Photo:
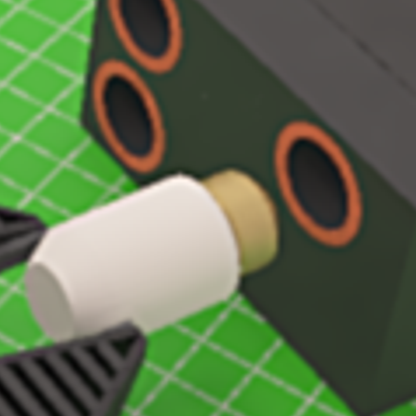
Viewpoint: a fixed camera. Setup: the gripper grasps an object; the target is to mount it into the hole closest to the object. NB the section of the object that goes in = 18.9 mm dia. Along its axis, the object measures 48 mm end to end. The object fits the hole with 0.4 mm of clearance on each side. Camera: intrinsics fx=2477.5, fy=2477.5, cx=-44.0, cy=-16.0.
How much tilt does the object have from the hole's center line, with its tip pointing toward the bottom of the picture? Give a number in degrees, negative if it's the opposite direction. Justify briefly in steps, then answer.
Tip at (256, 213)
30 mm back along its center line: (129, 268)
If it were straight, that would be at (129, 268)
The difference has a component of 0.0 px toward the top of the picture
At about 5.44 px/mm, that's 0.0 / 5.44 = 0.0 mm
Its back end leans asin(0.0 / 30) = 0° that way
Final answer: 0
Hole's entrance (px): (317, 183)
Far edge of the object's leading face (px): (240, 220)
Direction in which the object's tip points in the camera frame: [0.84, -0.30, 0.45]
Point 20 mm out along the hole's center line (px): (236, 218)
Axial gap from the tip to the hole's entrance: 17.1 mm
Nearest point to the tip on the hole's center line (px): (248, 213)
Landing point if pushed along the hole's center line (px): (325, 183)
